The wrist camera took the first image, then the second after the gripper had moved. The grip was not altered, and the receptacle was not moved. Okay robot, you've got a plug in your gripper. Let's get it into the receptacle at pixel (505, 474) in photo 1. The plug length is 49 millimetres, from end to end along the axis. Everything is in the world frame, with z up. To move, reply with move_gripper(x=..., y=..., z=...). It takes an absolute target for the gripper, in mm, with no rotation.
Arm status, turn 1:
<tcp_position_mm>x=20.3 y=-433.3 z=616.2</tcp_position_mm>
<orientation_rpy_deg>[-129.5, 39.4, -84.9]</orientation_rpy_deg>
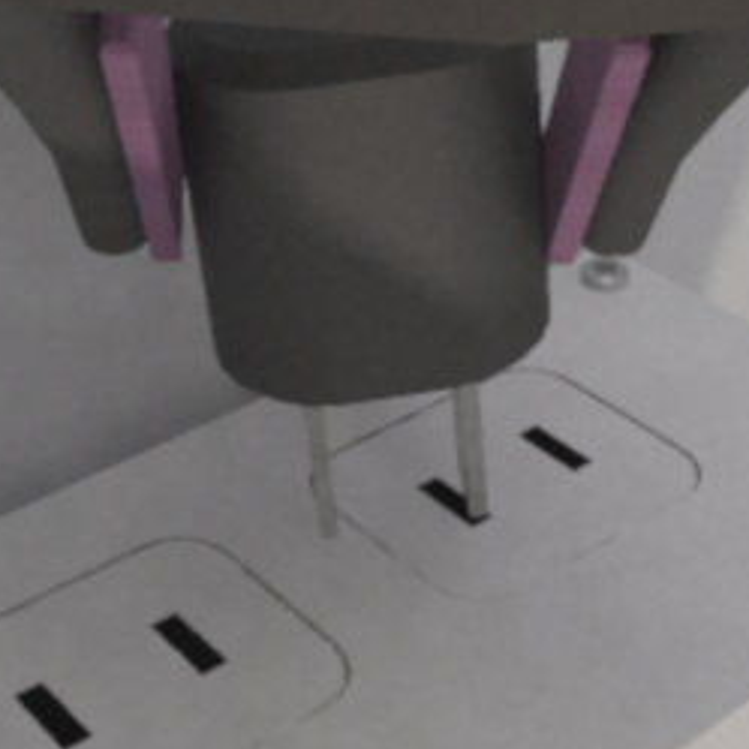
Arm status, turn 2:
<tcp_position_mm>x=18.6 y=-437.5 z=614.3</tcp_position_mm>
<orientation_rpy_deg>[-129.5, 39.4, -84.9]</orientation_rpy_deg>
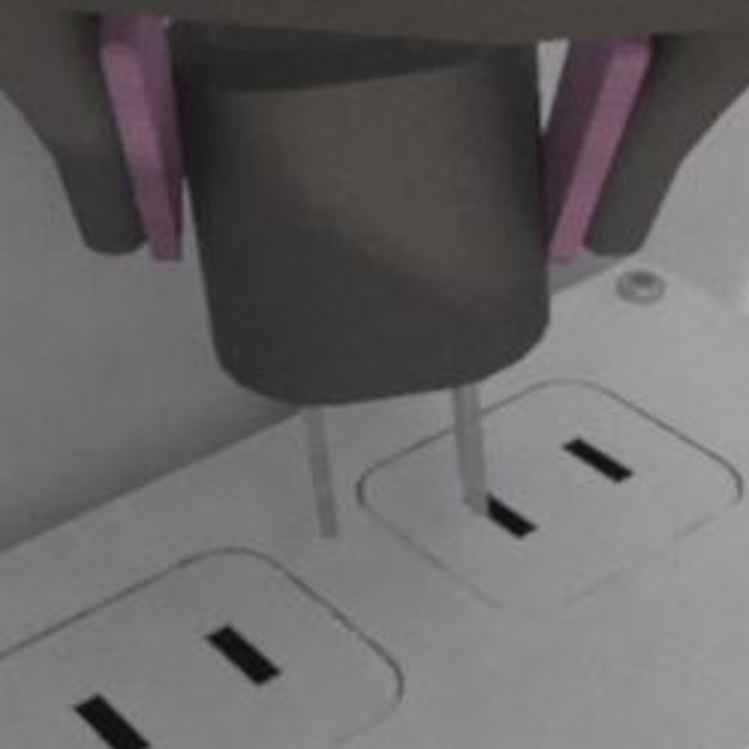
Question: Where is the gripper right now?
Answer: x=18.6 y=-437.5 z=614.3
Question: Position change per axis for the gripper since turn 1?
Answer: x=-1.7 y=-4.2 z=-1.9
